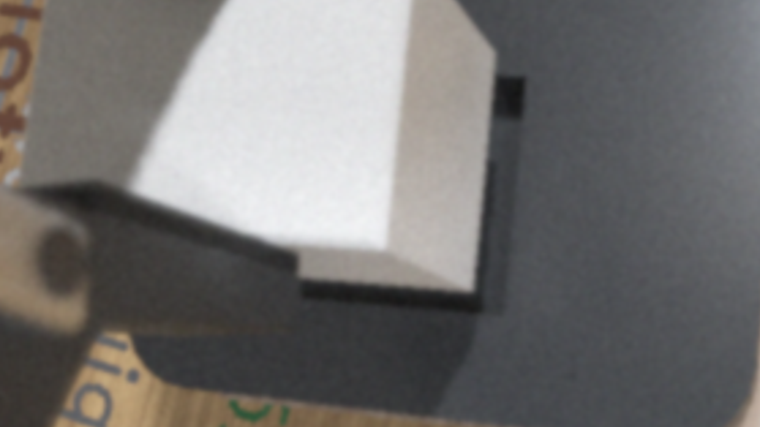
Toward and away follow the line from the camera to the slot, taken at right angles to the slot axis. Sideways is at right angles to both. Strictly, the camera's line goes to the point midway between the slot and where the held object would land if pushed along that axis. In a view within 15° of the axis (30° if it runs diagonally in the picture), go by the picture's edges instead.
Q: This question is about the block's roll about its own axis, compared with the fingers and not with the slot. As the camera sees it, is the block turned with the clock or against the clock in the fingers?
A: with
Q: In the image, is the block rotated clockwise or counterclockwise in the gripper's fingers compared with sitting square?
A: clockwise
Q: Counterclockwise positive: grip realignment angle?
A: +7°
